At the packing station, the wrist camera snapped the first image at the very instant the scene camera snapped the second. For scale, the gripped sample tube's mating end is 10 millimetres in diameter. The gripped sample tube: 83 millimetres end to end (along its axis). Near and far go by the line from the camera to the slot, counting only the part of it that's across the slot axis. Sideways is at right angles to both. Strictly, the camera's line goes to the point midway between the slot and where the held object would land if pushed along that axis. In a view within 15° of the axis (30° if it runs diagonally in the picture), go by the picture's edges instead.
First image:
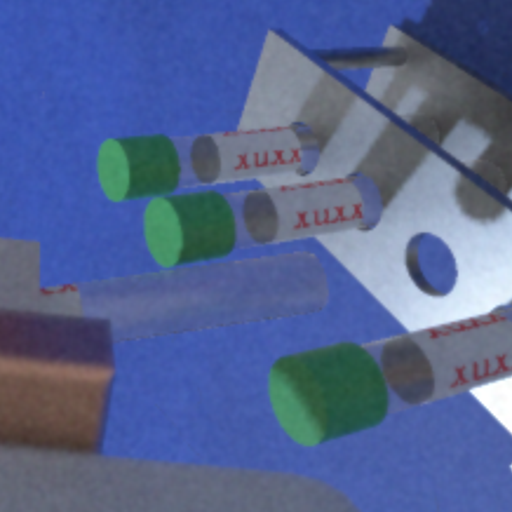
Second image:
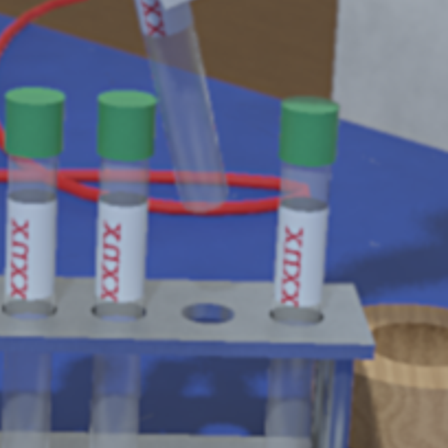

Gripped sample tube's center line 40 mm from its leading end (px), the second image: [168, 28]
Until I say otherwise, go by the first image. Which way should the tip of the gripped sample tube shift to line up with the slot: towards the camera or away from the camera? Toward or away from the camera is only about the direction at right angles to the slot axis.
Towards
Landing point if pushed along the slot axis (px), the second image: [199, 313]
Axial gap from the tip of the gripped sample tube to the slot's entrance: 25.1 mm
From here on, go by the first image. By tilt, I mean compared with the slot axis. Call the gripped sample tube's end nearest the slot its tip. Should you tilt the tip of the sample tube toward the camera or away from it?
away
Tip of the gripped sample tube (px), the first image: [316, 280]
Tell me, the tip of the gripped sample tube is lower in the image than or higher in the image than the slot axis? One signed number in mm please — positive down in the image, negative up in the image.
-1.1
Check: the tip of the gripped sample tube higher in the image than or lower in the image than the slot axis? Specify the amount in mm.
Higher, 1.1 mm
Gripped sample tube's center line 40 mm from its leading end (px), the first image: [84, 314]
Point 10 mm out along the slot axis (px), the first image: [389, 272]
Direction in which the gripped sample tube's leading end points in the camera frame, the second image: [0.19, 0.87, 0.45]
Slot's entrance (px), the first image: [430, 264]
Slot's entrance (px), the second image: [208, 313]
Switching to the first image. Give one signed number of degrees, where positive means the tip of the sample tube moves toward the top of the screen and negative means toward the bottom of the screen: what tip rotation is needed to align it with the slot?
2.9
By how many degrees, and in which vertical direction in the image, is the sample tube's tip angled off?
2.9° down
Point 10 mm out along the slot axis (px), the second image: [210, 268]
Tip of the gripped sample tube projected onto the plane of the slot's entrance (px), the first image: [421, 259]
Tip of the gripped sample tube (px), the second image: [205, 199]
